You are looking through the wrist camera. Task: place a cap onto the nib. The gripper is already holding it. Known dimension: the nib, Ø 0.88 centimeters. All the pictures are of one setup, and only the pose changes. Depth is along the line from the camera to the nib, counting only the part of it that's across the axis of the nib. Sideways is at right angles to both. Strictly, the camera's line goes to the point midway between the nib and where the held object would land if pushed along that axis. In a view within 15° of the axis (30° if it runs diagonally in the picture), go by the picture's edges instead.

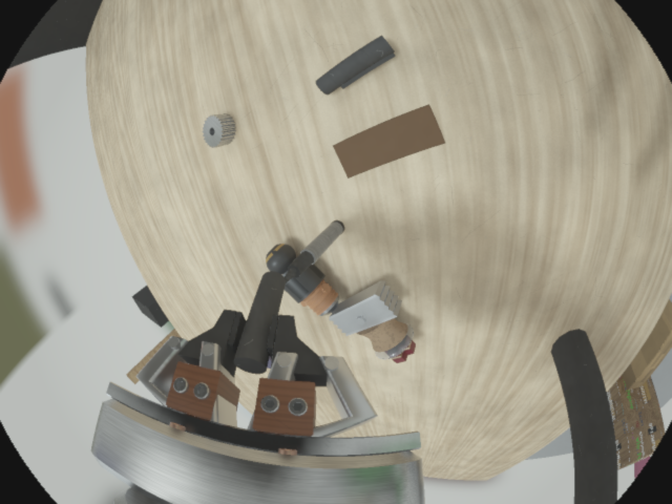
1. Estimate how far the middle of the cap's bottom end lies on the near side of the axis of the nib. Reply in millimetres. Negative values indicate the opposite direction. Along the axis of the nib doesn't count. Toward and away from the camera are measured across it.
-1
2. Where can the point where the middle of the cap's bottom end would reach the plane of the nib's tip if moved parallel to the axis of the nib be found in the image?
(277, 276)
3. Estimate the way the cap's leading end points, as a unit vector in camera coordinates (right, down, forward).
[-0.01, -0.55, 0.84]
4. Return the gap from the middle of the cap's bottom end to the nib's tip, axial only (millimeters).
3 mm

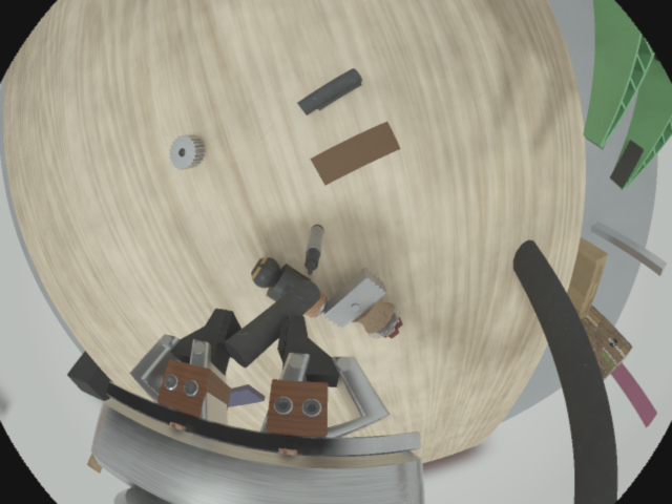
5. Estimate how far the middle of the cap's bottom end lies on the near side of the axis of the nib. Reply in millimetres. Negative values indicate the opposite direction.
1
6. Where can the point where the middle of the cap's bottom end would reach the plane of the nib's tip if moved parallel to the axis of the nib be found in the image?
(313, 271)
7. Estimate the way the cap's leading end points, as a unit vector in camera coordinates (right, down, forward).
[0.51, -0.40, 0.76]
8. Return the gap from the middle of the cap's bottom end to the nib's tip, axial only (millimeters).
18 mm

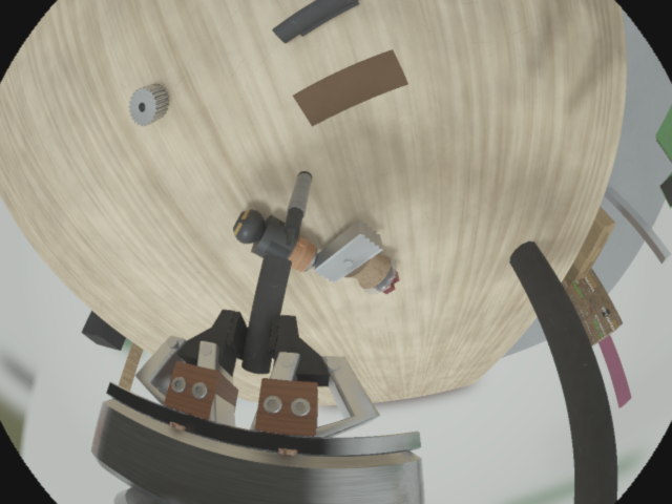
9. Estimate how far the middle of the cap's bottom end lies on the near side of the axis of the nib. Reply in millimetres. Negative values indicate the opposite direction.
2
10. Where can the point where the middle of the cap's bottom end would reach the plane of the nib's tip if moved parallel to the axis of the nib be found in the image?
(283, 238)
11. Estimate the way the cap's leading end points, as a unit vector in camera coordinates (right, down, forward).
[0.19, -0.96, 0.22]
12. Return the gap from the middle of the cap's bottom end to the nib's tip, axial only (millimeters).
12 mm

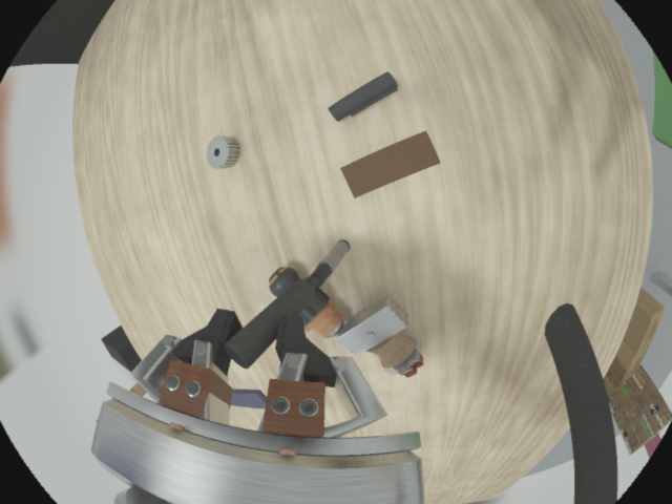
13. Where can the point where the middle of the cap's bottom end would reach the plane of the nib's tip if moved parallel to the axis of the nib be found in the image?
(306, 287)
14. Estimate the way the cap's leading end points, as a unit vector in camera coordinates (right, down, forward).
[0.43, -0.39, 0.81]
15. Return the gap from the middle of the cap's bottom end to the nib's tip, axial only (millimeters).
2 mm

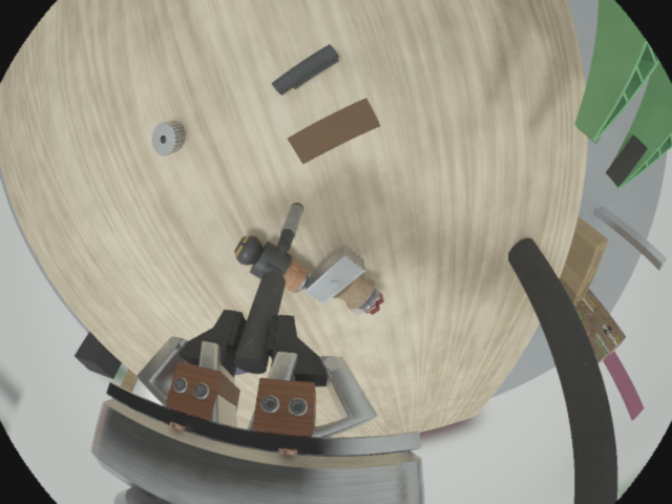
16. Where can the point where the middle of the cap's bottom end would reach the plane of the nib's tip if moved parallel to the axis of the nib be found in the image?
(281, 255)
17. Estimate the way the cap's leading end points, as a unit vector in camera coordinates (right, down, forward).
[-0.01, -0.55, 0.83]
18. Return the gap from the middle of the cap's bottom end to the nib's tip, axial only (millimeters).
22 mm

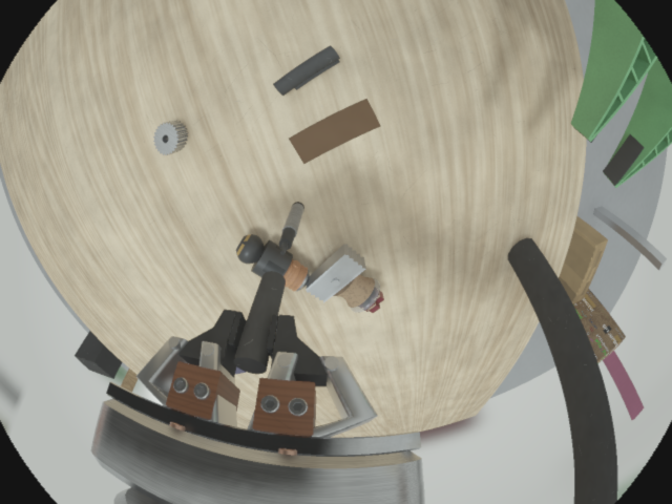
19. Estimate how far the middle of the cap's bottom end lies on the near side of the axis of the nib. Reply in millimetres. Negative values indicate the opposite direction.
0
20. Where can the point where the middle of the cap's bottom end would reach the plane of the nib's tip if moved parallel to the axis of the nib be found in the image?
(282, 253)
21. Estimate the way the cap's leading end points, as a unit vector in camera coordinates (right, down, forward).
[-0.01, -0.55, 0.84]
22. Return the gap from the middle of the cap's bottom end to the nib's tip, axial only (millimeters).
24 mm
